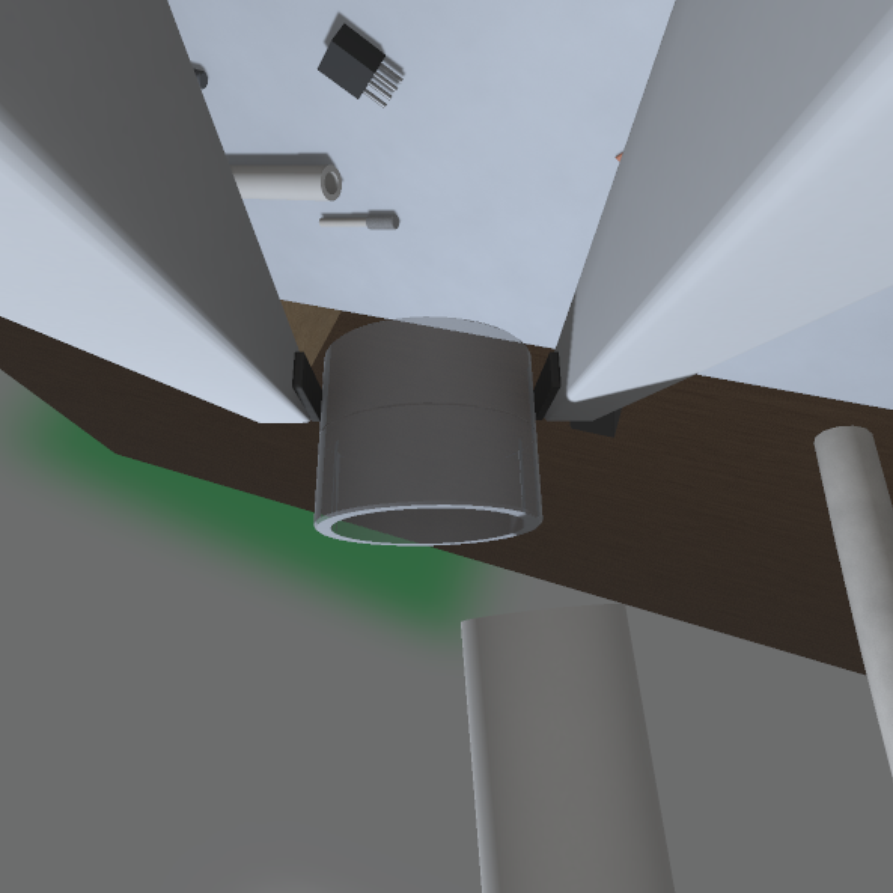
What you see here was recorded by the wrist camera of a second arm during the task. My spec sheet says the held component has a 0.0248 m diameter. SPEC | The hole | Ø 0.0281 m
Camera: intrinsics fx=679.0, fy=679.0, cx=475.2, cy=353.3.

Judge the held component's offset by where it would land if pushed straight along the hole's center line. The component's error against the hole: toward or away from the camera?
Away
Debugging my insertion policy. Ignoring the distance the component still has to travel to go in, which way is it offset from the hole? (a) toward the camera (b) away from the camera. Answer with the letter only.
b
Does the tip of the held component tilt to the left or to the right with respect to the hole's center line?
Left
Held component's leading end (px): (542, 614)
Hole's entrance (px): (429, 528)
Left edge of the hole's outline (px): (332, 531)
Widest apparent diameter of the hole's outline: 194 px
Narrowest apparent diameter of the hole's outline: 36 px
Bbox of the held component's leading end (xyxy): [461, 603, 625, 623]
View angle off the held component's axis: 87°
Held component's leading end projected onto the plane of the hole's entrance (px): (537, 535)
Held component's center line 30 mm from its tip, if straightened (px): (559, 855)
